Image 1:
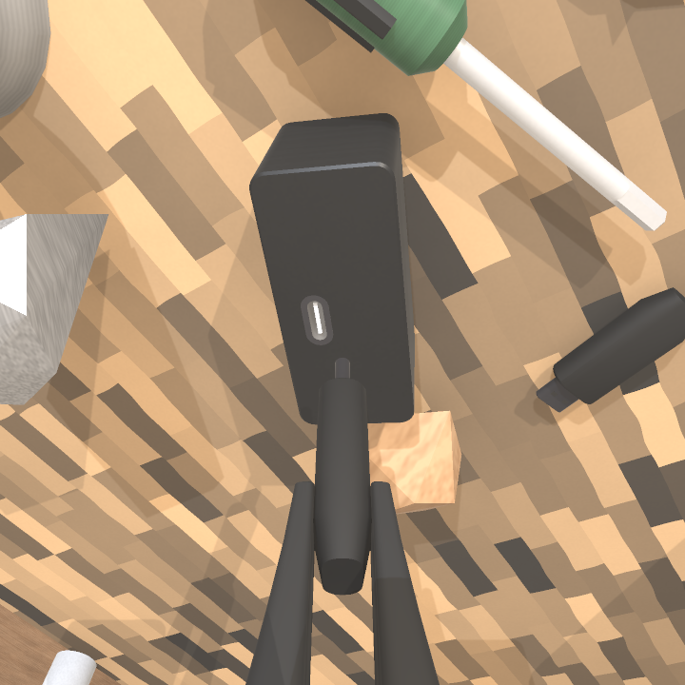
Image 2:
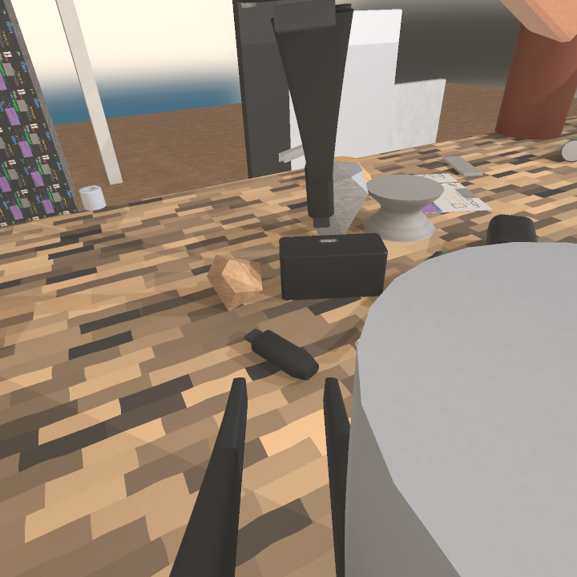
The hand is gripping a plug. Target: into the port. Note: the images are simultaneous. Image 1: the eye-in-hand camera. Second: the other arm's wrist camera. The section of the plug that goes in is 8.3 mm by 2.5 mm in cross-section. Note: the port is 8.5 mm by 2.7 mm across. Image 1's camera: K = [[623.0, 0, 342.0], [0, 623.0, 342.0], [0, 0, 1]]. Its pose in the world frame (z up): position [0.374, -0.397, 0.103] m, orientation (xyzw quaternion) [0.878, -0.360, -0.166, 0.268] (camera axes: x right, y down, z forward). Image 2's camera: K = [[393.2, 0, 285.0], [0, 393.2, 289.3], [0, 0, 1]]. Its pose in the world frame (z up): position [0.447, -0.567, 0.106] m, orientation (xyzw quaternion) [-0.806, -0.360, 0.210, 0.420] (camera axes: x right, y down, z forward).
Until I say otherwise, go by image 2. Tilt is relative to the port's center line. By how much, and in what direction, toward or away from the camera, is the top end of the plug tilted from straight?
6° toward the camera
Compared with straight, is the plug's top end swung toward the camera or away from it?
The top end is swung toward the camera.
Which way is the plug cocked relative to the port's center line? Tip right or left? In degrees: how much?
3 deg right
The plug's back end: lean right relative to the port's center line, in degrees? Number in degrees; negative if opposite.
-3
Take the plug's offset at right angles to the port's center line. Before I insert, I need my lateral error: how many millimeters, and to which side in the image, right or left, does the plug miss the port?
3.5 mm, left
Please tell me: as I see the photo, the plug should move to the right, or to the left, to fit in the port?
To the right
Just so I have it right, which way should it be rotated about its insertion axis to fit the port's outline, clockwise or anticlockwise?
Anticlockwise
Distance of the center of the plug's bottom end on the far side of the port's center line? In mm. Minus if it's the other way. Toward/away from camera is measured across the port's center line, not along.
-5.6
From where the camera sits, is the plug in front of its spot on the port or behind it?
in front
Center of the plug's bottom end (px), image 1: [342, 375]
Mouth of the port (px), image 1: [317, 320]
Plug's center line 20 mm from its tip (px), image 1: [342, 468]
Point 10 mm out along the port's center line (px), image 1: [309, 354]
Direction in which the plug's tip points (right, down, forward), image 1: [0.00, -0.64, 0.77]
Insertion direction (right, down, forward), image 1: [0.10, -0.59, 0.80]
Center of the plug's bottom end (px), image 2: [321, 226]
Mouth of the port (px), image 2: [328, 240]
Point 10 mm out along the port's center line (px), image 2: [328, 223]
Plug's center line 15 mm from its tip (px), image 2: [320, 199]
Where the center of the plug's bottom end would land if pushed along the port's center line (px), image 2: [321, 245]
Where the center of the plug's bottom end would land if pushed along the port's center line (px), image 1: [348, 338]
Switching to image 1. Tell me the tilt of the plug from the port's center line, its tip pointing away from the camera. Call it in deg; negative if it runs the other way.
-2
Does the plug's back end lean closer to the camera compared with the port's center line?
No
